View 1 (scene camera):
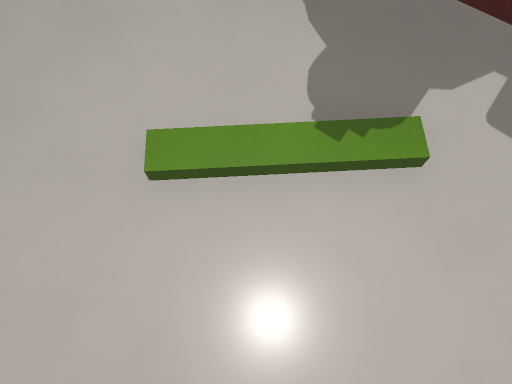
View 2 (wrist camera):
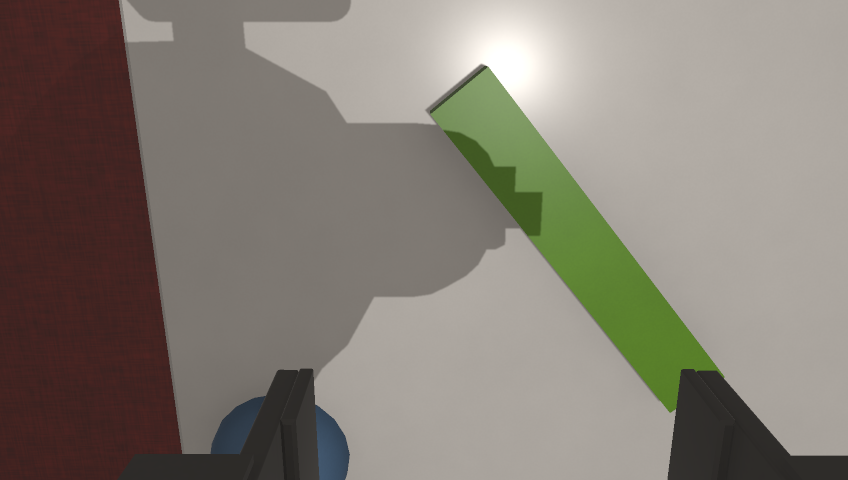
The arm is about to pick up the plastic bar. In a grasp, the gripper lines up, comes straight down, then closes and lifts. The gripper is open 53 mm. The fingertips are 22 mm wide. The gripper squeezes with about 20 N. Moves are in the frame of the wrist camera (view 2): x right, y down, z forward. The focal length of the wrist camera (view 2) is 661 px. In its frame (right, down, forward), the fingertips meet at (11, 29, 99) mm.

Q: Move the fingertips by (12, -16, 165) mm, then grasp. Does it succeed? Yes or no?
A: No

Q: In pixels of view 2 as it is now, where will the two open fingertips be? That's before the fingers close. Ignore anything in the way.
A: (414, 272) and (547, 272)

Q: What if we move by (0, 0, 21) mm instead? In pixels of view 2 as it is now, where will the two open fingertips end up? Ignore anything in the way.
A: (336, 399) and (627, 400)

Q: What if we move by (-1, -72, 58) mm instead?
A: (354, 59) and (576, 58)
